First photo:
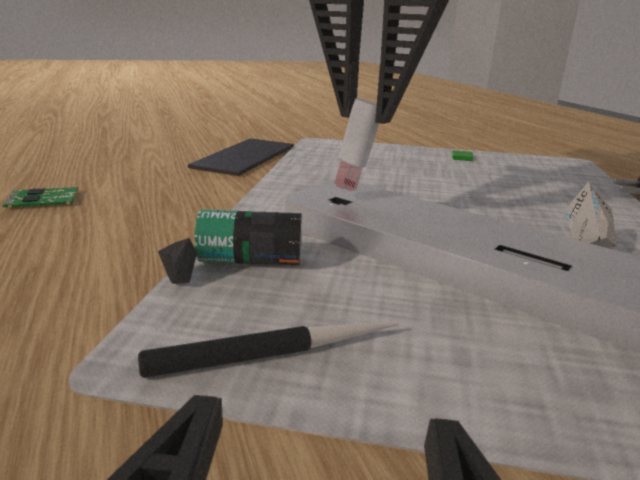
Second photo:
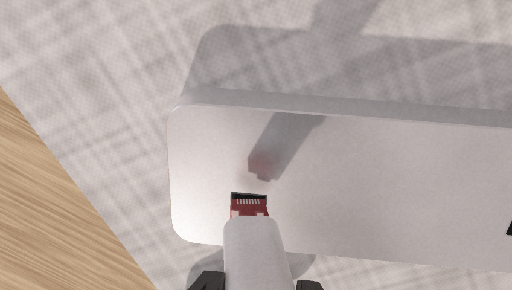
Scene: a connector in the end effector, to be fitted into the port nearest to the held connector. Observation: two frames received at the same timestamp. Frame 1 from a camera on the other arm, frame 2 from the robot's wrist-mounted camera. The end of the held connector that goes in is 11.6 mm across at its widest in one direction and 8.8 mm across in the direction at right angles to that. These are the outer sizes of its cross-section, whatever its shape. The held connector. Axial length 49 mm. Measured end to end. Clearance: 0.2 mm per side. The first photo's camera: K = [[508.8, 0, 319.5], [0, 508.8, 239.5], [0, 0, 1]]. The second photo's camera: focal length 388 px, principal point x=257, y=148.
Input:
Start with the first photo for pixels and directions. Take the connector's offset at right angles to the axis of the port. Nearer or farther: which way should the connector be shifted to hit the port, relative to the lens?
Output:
Nearer
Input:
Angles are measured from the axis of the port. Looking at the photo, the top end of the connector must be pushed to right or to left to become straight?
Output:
left
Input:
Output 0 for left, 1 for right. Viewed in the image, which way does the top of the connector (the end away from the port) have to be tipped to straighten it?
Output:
0
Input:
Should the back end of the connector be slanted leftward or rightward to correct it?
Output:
It should be slanted leftward.
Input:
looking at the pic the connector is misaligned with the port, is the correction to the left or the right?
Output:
to the left
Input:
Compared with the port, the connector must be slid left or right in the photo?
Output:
Left
